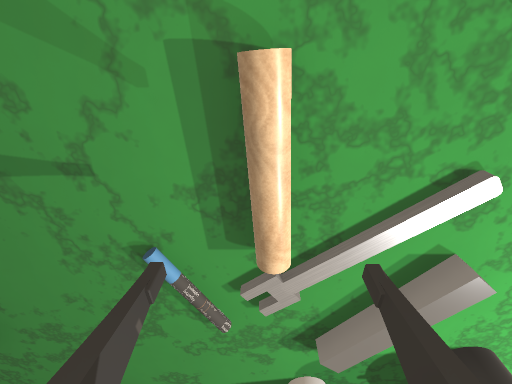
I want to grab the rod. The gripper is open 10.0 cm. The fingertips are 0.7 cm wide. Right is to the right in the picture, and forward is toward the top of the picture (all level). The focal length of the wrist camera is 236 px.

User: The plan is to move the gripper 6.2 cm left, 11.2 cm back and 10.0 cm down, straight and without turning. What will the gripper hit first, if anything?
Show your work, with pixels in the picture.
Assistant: Path of the gripper's tip: (263, 269) to (205, 272)
Height above the table: 10.1 cm to 0.1 cm
After 11.0 cm, a finger hits the rod at (274, 269).
Answer: The rod

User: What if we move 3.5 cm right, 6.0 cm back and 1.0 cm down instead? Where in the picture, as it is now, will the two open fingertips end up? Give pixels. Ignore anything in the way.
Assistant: (239, 323) and (392, 326)

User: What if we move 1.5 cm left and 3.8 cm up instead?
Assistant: (88, 344) and (360, 350)

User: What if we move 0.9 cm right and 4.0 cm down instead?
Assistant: (200, 223) and (353, 223)

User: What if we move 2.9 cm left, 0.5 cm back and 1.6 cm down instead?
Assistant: (129, 253) and (300, 254)
